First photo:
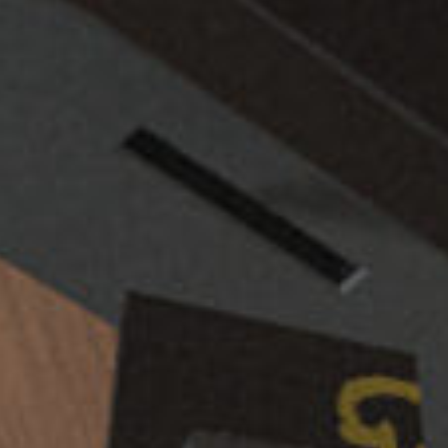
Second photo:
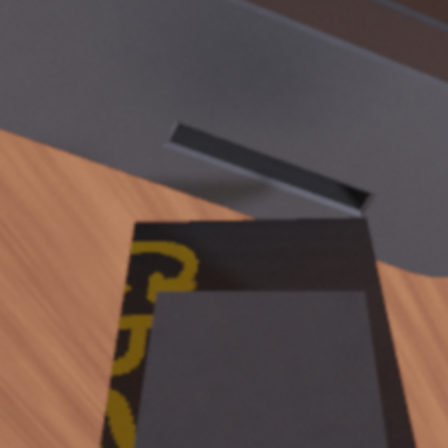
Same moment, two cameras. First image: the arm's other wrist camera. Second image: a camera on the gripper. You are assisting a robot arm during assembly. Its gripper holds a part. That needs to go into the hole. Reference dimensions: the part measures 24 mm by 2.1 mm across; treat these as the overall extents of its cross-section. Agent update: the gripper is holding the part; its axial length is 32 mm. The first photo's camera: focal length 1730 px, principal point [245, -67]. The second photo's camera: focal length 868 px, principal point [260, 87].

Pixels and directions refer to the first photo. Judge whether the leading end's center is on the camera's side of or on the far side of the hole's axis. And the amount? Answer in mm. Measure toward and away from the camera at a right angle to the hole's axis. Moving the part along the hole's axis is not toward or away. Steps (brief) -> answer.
The first photo: leading end at [269, 329], hole at [244, 212]
The second photo: leading end at [250, 226], hole at [271, 170]
Let g be the gap along the axis, d the offset away from the first photo's camera, and s the offset to the right in the first photo
s ≈ 2.0 mm
In the first photo it looks 9.3 mm out along the axis: 0.67 g + 0.74 d - 0.01 s = 9.3
In the second photo it looks 5.7 mm out along the axis: 0.58 g - 0.79 d + 0.21 s = 5.7
Solving: g = 11.8 mm, d = 1.9 mm
Answer: 1.9 mm to the far side

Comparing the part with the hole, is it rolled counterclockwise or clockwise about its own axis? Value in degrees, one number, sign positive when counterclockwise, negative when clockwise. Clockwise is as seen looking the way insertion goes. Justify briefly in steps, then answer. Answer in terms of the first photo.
Across its leading end, its midline runs from [124, 297] to [411, 361]
Matched to the hole, that would run from [153, 256] to [378, 398]
So it's rolled about 24° counterclockwise
Answer: 24

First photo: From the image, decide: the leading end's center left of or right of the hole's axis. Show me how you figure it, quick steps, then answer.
Leading end at [269, 329], hole at [244, 212]
Gap along the axis ≈ 11.7 mm
Pushed straight in, it lands at [267, 229]
Its miss has a component of 23.2 px right
Scale that way ≈ 11.73 px/mm
Offset = 23.2 / 11.73 = 2.0 mm
Answer: Right

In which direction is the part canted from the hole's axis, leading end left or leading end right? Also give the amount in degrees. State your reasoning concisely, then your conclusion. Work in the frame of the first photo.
Leading end at [269, 329]
10 mm back along its center line: [268, 426]
If it were straight, that would be at [271, 427]
The difference has a component of 2.3 px left
At about 13.33 px/mm, that's 2.3 / 13.33 = 0.2 mm
Its tail end leans asin(0.2 / 10) = 1° that way, so its leading end points right
Answer: 1 degree right
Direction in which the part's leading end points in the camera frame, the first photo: [0.02, -0.54, 0.84]
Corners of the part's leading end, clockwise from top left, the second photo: [134, 220], [366, 216], [365, 231], [135, 236]
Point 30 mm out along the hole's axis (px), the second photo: [280, 372]
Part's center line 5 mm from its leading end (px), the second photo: [251, 258]
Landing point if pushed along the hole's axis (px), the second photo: [250, 161]

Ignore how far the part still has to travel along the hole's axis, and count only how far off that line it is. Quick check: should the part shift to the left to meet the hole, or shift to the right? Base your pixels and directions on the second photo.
It should shift to the right.
